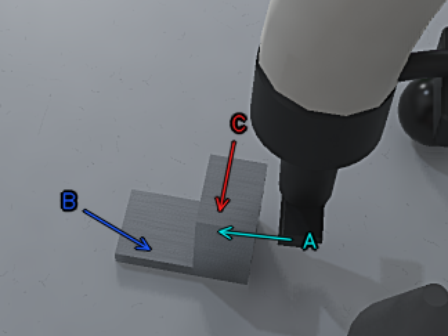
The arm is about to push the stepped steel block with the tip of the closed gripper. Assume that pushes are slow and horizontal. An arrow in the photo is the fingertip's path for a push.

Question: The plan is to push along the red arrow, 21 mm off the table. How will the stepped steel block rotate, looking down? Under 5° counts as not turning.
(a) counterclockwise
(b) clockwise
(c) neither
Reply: c
